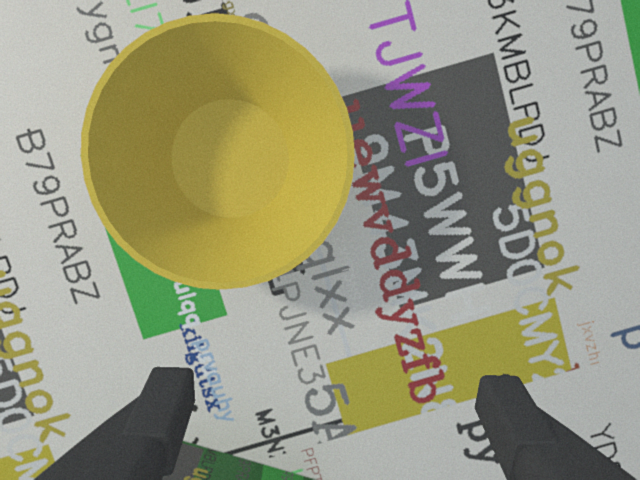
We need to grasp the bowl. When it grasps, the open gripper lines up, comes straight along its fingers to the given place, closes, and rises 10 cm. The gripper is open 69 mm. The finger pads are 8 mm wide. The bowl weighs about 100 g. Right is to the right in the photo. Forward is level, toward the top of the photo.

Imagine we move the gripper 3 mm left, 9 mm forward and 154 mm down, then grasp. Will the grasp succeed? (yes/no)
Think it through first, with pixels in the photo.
Open fingertips: (249, 255) and (376, 259)
Their height above the table: 19 mm
Way in: a finger hits the bowl at (241, 284).
Answer: no

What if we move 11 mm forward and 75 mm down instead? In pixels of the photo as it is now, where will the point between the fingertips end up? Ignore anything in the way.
(324, 283)

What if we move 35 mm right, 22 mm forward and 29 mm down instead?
(447, 278)

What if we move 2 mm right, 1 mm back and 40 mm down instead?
(336, 341)

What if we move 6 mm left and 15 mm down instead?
(311, 366)

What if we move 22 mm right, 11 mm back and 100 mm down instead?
(370, 320)

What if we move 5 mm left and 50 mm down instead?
(312, 329)

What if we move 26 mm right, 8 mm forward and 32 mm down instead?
(415, 318)
